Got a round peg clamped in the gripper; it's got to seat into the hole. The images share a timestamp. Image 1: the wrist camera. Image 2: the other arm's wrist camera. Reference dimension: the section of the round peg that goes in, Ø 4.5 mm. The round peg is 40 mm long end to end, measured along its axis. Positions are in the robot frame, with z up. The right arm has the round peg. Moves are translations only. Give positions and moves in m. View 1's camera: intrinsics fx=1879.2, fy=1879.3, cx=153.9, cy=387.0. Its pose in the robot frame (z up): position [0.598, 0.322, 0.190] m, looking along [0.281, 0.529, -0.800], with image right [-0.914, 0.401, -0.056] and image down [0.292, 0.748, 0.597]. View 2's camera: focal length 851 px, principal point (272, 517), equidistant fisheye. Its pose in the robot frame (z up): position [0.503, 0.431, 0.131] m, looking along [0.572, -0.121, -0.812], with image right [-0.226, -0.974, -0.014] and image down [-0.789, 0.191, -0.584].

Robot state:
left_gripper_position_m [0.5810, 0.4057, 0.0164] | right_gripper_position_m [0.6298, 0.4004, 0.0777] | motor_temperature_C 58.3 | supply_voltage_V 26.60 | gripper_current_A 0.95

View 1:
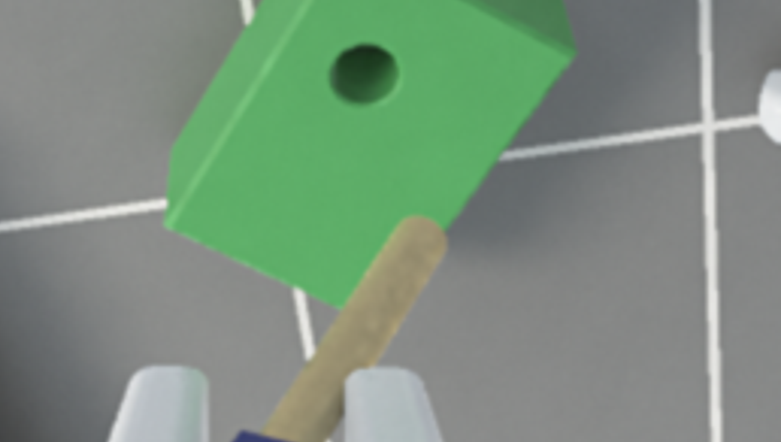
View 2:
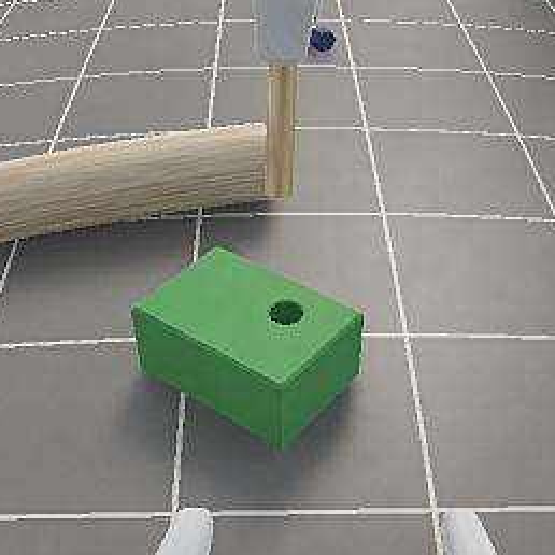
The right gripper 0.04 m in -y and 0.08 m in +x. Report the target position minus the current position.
[0.0800, -0.0400, 0.0000]
